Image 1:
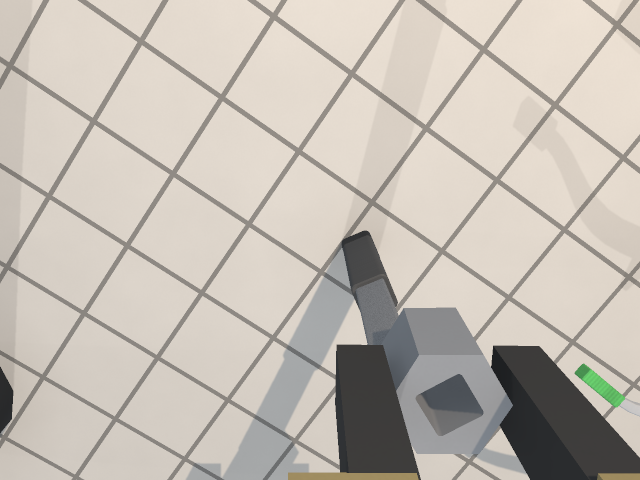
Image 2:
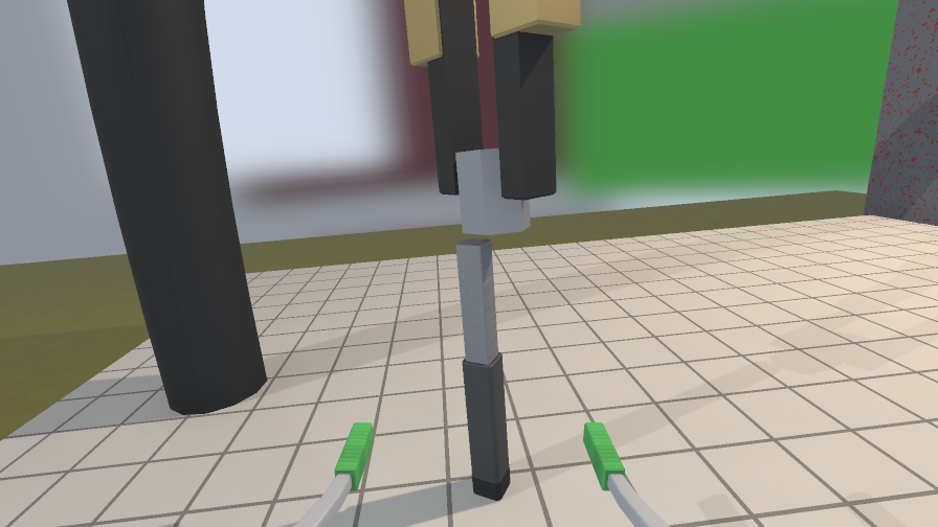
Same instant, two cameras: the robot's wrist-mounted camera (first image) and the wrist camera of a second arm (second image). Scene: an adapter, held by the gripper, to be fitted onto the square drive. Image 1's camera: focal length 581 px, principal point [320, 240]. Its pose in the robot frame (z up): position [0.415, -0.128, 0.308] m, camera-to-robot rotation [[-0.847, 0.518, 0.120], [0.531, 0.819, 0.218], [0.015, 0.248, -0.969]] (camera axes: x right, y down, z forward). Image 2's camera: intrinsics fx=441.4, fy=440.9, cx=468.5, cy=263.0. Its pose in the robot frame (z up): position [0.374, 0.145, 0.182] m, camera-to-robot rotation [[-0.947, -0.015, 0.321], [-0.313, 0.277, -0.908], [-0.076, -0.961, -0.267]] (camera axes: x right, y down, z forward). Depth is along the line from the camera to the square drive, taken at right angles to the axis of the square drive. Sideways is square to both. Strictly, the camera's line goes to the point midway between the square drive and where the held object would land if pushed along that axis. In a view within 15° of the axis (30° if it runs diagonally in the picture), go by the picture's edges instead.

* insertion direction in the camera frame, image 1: [-0.01, -0.25, 0.97]
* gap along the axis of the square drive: 5.6 mm
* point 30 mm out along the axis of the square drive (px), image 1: [409, 409]
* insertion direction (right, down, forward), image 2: [0.08, 0.96, 0.27]
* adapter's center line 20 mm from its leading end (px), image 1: [439, 378]
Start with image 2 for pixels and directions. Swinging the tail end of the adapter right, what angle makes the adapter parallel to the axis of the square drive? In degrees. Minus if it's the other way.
0
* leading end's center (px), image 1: [428, 349]
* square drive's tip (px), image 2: [473, 241]
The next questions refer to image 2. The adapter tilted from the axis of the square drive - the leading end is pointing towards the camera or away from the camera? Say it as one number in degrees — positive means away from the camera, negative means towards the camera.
-3
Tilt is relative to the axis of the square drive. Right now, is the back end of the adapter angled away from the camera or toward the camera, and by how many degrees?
Away from the camera, 3 degrees
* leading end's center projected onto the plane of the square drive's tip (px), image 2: [497, 241]
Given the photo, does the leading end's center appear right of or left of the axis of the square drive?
right
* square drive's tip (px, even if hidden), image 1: [394, 359]
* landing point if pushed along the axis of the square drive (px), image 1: [425, 341]
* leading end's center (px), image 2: [497, 229]
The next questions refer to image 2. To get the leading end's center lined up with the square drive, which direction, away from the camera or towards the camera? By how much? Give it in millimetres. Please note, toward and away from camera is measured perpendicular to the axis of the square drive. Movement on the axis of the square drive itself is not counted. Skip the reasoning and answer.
3.4 mm away
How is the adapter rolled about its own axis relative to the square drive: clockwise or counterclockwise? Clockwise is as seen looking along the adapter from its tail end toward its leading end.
counterclockwise
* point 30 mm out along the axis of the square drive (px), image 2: [468, 175]
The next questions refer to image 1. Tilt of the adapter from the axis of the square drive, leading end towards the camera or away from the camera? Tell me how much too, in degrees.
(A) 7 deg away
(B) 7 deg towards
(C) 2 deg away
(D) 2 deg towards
C
